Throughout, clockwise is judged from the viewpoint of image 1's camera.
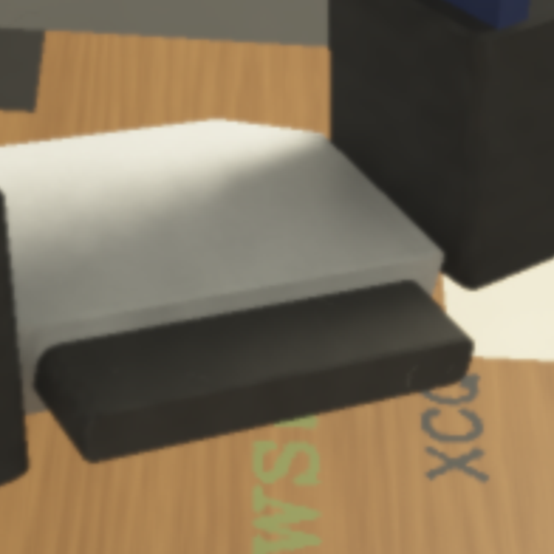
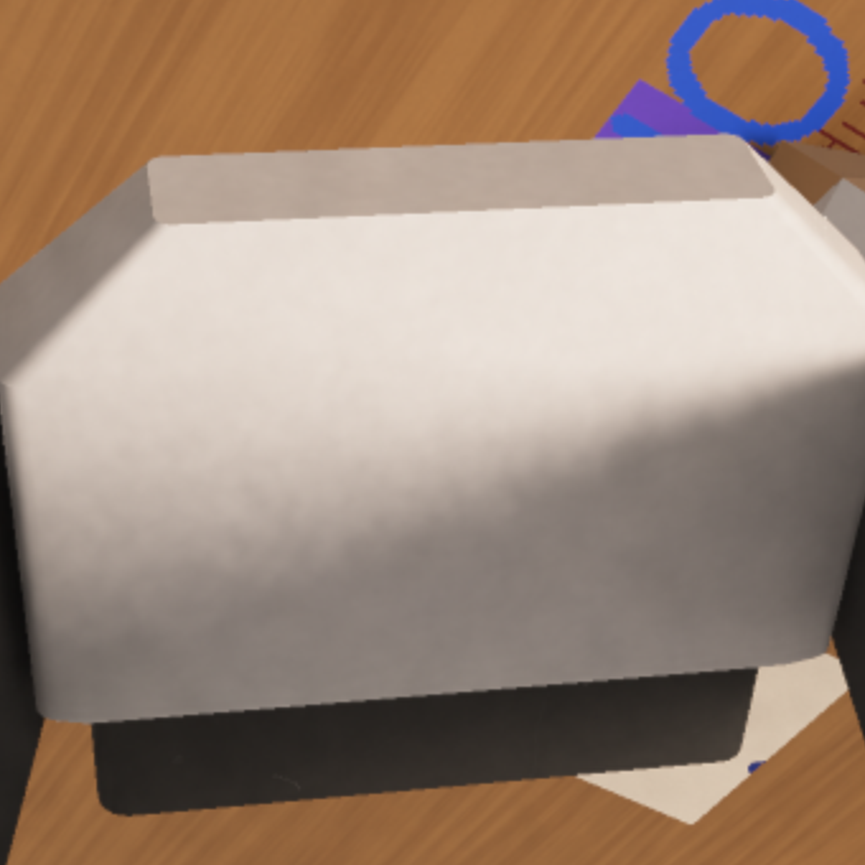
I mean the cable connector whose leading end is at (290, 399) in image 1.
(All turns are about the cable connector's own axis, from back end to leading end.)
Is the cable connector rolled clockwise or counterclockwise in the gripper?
Clockwise
